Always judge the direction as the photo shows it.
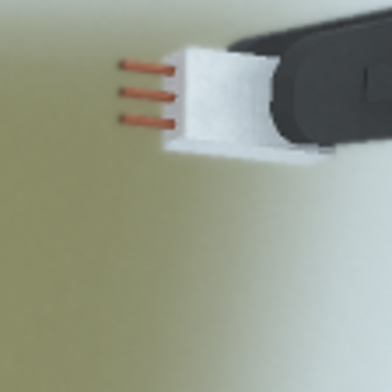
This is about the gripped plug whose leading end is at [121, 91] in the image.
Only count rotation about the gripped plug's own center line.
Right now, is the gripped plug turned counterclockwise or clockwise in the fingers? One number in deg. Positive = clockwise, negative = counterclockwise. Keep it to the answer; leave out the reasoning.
-17.3
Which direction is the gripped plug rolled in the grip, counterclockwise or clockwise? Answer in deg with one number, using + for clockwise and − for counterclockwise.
-17.3
